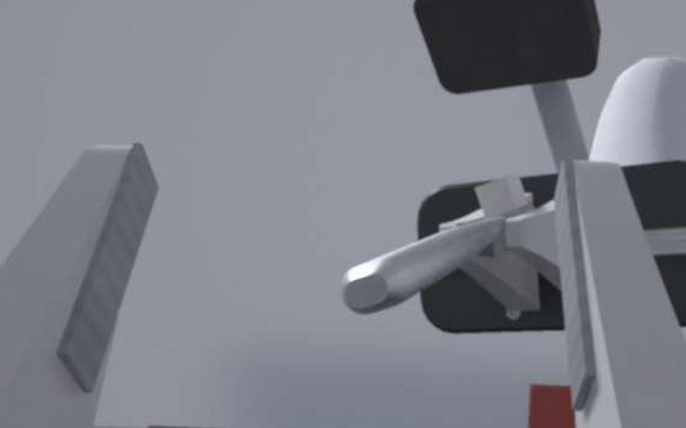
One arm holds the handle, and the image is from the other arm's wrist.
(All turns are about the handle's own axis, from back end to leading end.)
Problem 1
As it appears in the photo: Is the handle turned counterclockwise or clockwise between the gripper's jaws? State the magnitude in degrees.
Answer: counterclockwise, 12.7°
